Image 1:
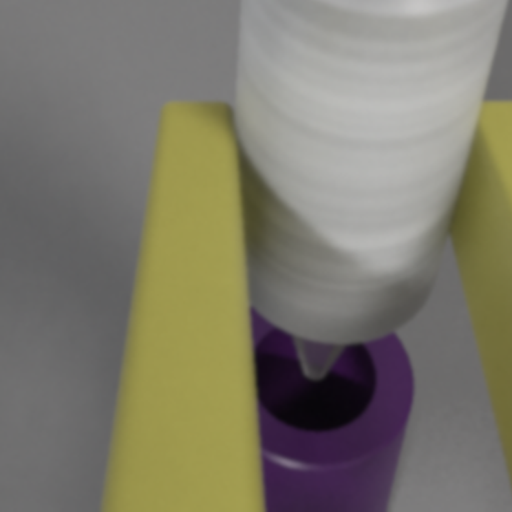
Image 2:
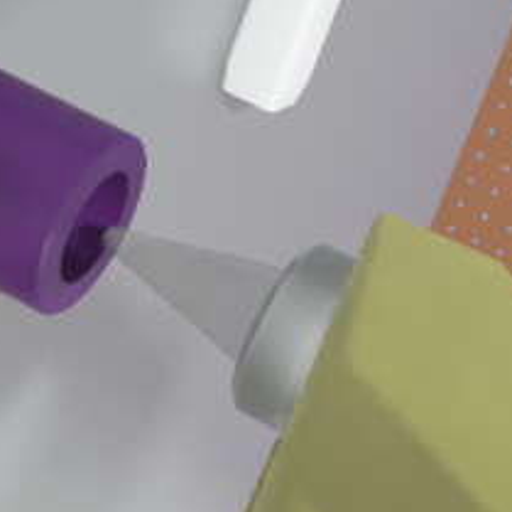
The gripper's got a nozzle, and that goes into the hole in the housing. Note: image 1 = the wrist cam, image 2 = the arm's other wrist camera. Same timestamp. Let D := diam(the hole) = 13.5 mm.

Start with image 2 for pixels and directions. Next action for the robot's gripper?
Move the nozzle 0.06 cm farther from the camera. Then guide it straight in.
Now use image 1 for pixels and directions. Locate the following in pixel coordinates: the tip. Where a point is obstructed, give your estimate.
(314, 369)
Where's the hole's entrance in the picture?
(313, 373)
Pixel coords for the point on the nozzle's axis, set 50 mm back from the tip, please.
(364, 41)
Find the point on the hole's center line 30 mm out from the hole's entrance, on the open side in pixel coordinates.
(336, 200)
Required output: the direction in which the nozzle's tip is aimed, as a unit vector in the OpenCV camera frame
[-0.01, 0.70, 0.71]
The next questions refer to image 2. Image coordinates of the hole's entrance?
(95, 227)
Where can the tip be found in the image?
(108, 236)
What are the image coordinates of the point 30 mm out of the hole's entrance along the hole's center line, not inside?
(340, 352)
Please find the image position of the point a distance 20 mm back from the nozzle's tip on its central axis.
(270, 320)
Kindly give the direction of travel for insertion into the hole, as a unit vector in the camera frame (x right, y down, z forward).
[-0.89, -0.43, 0.17]
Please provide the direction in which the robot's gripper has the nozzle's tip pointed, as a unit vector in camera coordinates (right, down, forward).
[-0.88, -0.44, 0.18]
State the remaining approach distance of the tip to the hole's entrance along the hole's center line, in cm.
0.20 cm
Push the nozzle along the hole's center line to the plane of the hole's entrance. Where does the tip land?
(92, 228)
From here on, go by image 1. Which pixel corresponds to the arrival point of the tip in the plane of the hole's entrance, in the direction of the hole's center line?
(313, 379)
